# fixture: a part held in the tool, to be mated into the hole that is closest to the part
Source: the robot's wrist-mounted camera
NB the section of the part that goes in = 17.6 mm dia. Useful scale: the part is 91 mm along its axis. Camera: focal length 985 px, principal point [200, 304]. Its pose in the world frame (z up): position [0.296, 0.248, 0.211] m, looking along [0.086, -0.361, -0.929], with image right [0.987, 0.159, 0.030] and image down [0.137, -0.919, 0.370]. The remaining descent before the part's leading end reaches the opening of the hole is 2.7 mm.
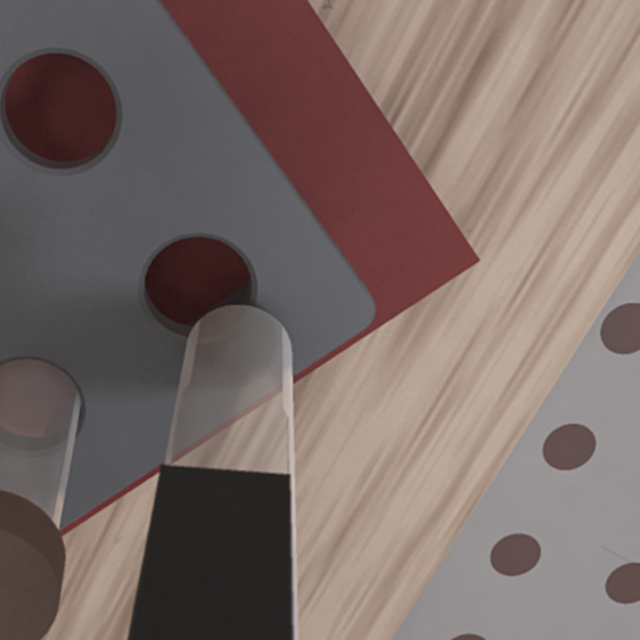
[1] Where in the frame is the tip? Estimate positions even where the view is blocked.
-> [239, 349]
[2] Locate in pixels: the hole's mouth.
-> [198, 290]
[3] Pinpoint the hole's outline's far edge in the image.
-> [204, 339]
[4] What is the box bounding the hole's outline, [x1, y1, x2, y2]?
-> [143, 238, 252, 339]
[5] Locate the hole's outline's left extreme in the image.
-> [144, 296]
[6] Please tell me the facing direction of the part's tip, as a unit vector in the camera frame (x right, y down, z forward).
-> [0.07, -0.42, 0.90]
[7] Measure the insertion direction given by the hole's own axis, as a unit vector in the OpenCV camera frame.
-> [-0.03, -0.37, 0.93]
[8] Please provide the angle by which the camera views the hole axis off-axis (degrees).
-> 21.0
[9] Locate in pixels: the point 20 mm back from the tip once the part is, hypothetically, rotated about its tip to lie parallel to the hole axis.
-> [248, 405]
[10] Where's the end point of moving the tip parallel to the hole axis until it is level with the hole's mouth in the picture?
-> [238, 343]
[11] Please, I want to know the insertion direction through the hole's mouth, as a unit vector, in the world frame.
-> [0.00, 0.00, -1.00]
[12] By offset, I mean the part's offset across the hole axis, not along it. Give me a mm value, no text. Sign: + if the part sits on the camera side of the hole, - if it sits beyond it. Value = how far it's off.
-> -10
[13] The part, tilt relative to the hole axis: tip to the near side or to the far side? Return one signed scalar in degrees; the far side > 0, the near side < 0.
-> -2.6
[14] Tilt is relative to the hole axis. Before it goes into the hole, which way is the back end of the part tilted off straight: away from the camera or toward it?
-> The back end is tilted 2.6° away from the camera.
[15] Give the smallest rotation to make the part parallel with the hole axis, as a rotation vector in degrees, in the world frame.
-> [-4, 5, 0]
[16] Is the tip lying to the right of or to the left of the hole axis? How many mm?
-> 6 mm right
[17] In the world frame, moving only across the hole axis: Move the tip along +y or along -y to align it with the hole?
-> +y
